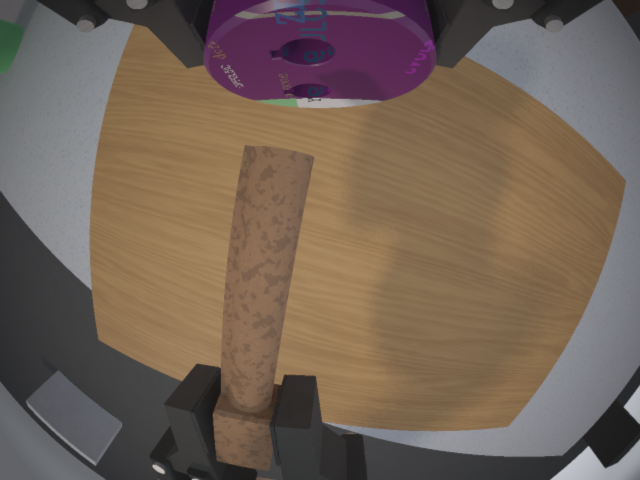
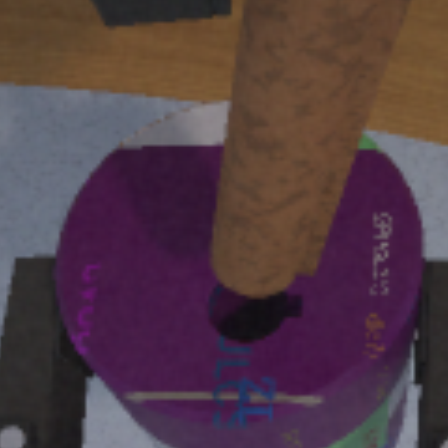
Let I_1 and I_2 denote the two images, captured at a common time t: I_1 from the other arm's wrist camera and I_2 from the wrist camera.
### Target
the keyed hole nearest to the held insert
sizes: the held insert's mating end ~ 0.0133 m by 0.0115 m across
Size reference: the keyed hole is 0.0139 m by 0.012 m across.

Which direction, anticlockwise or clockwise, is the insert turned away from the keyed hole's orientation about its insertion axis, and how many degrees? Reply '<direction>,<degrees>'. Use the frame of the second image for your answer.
clockwise,3
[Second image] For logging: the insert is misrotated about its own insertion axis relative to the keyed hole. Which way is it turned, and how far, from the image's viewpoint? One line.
clockwise 3 degrees
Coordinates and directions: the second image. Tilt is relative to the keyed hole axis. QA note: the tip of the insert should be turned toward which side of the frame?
Right
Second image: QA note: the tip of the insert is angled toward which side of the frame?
Left
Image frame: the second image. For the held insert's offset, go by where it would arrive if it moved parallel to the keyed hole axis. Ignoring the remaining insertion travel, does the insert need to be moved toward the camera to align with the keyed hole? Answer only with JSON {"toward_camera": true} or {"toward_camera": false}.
{"toward_camera": false}
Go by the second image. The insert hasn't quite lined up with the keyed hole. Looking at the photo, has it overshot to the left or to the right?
It has overshot to the right.
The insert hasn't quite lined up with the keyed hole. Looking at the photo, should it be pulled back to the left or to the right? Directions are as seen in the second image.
It should be pulled back to the left.
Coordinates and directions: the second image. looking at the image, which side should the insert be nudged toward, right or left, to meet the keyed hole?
left
